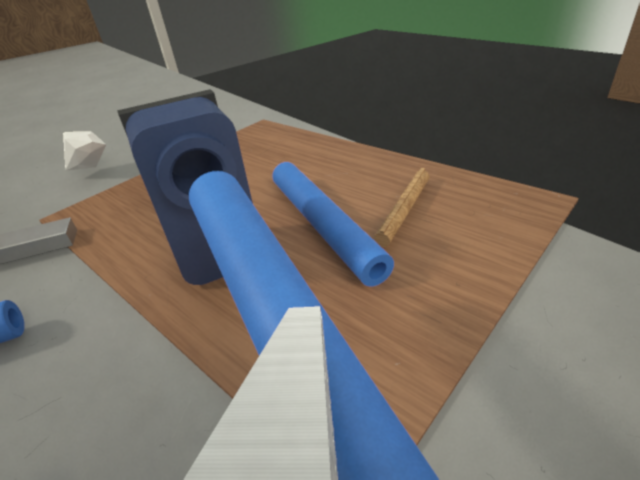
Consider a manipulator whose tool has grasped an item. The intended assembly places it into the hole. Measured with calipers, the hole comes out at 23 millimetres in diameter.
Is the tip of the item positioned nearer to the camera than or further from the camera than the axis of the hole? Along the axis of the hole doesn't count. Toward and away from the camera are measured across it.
nearer
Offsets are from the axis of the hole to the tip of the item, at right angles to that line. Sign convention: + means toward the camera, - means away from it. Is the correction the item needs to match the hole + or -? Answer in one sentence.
The correction is -.
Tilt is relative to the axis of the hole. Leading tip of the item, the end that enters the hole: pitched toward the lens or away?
Toward the lens
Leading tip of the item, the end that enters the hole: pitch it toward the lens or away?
Away
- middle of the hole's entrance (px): (199, 175)
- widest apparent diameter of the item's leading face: 52 px
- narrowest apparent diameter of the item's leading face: 44 px
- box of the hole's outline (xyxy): [172, 151, 223, 197]
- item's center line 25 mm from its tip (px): (234, 229)
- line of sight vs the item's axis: 32 degrees
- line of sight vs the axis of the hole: 25 degrees
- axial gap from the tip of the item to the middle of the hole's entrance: 33.4 mm
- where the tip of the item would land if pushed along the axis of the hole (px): (196, 164)
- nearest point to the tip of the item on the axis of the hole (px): (217, 207)
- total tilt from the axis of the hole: 4 degrees
